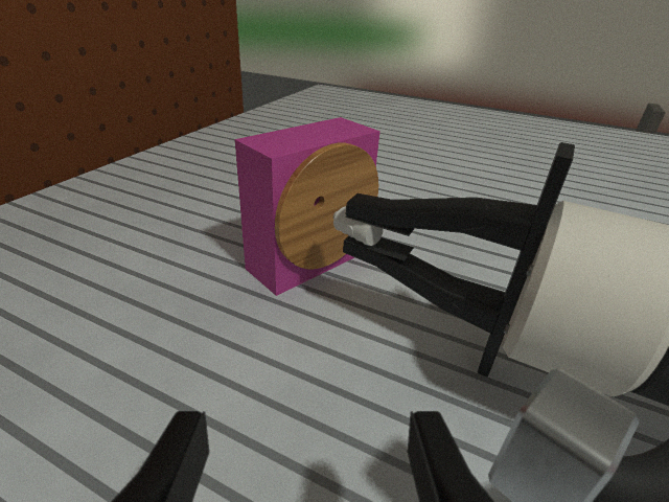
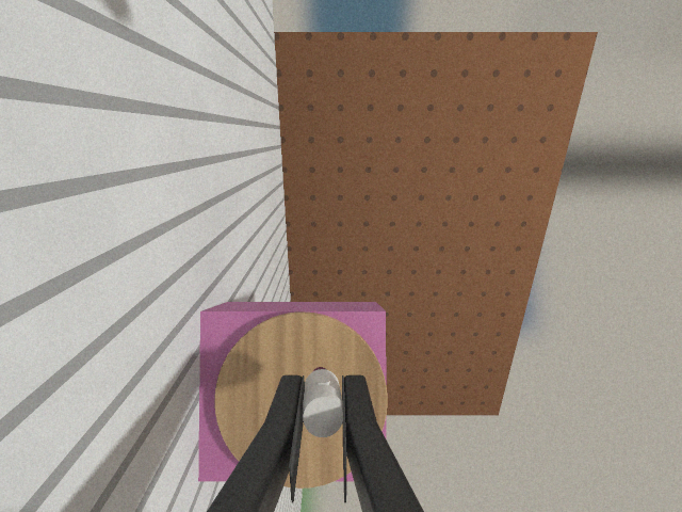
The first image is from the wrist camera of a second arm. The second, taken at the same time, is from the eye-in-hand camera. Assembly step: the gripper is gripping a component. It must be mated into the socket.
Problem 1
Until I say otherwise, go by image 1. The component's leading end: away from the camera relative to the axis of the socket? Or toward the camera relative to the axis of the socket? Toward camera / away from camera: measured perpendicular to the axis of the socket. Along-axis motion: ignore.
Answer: Toward
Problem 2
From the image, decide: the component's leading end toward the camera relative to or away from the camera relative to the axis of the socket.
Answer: Toward
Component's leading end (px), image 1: (336, 215)
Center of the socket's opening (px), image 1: (319, 202)
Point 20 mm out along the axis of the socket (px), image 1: (340, 214)
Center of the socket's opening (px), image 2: (320, 375)
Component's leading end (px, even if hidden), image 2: (321, 382)
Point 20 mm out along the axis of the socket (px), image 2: (318, 391)
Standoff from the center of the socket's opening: 22 mm
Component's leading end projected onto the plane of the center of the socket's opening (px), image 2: (323, 365)
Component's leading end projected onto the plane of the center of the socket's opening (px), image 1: (313, 202)
